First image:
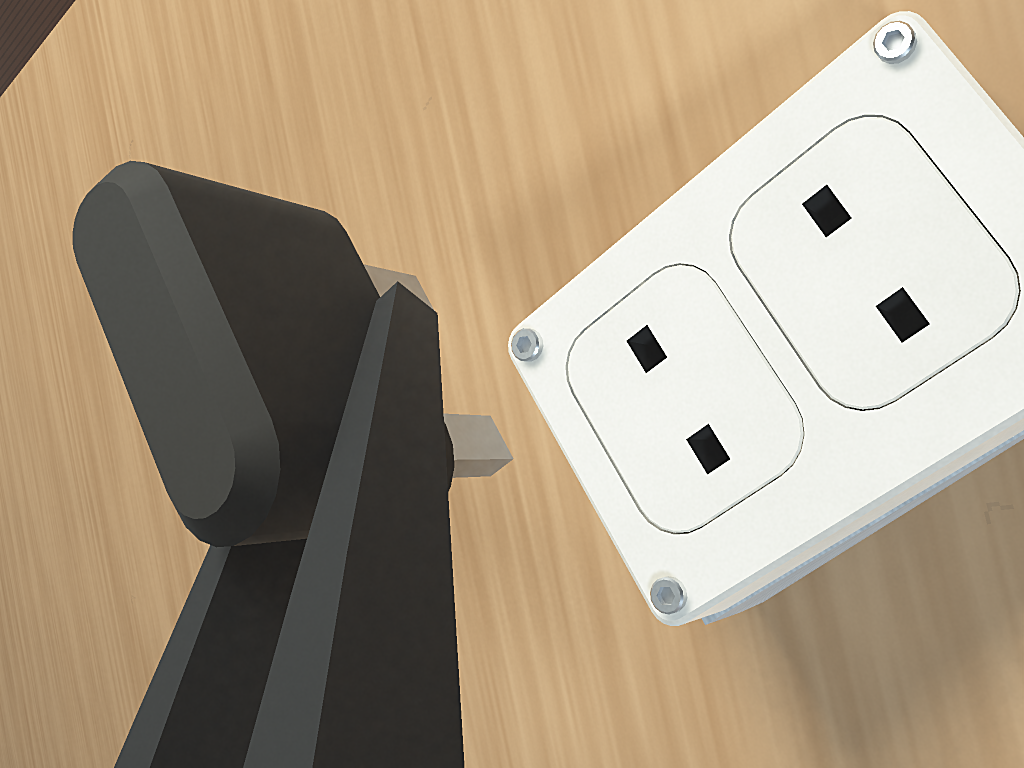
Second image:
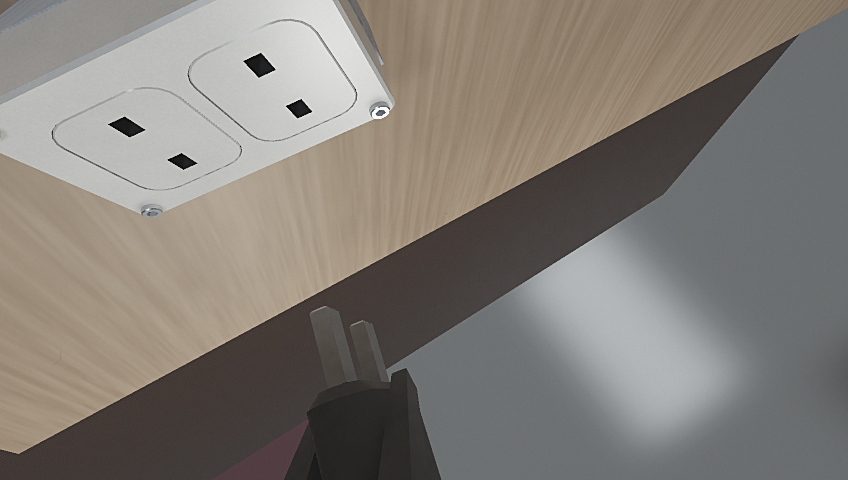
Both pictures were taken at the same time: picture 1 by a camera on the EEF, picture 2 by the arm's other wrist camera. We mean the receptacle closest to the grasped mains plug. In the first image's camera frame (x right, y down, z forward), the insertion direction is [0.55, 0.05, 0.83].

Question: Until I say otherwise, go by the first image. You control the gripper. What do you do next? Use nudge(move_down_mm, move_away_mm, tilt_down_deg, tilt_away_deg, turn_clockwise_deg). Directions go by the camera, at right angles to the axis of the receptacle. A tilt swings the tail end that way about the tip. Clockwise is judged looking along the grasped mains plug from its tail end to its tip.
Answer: nudge(0.4, -0.1, 0, 0, 0)
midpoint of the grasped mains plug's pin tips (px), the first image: [454, 373]
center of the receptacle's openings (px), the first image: [676, 398]
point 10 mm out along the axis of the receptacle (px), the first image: [652, 395]
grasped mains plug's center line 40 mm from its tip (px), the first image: [204, 347]
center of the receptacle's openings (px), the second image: [281, 88]
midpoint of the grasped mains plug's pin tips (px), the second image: [343, 317]
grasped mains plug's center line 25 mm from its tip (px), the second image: [373, 427]
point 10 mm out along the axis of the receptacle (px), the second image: [288, 117]
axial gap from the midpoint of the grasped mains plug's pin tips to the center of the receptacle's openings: 68 mm
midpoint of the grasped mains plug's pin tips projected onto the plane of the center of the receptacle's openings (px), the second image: [281, 89]
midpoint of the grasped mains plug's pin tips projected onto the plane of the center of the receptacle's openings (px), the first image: [676, 395]

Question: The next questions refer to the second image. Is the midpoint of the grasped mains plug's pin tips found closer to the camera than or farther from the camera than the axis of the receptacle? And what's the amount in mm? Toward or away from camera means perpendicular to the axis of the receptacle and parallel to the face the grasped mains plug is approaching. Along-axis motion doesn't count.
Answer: 0 mm

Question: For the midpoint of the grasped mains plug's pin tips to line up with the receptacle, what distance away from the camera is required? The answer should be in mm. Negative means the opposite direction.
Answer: 0
